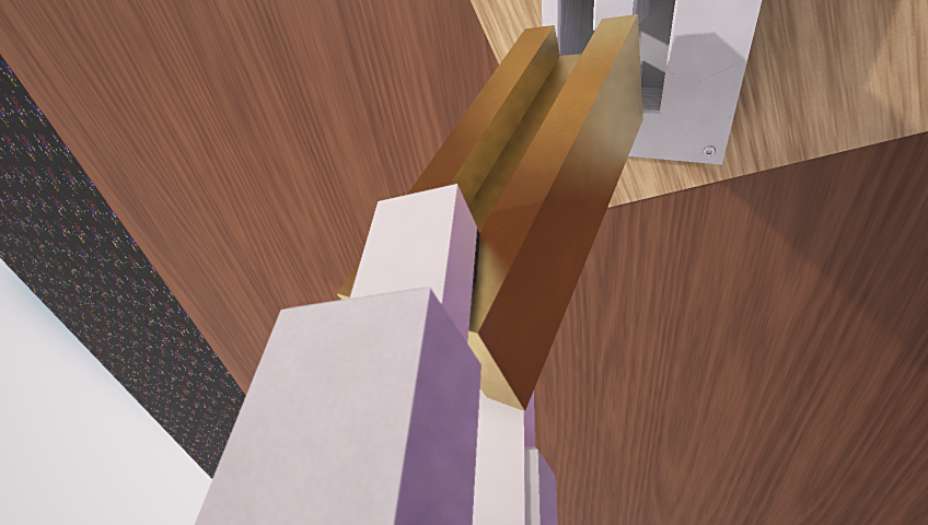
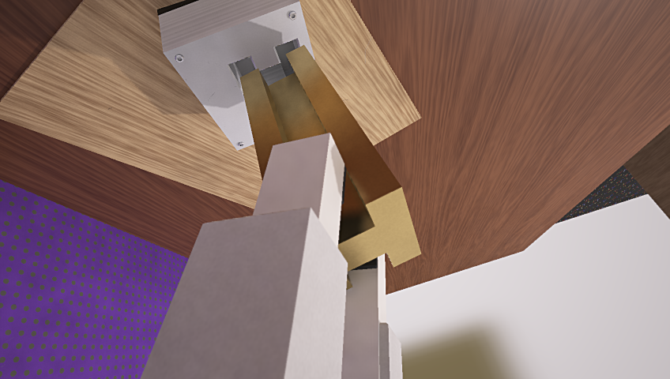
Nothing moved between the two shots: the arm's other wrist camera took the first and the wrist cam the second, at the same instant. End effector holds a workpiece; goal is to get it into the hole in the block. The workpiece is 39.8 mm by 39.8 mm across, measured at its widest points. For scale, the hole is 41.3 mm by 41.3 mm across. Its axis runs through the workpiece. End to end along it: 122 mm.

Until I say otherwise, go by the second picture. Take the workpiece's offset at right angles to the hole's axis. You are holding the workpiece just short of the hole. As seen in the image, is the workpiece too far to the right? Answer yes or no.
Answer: Yes

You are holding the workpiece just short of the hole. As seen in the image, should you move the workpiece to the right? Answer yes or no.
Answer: No

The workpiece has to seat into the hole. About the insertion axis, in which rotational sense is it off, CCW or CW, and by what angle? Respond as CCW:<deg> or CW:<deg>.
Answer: CCW:5

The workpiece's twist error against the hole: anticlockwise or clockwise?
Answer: The twist error is anticlockwise.

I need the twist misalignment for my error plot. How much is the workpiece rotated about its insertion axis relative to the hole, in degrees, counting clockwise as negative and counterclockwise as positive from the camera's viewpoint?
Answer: 5°

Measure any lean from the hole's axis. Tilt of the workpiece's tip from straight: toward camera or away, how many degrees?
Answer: Away, 16°

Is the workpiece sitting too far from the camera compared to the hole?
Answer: No

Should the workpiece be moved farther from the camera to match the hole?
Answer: Yes
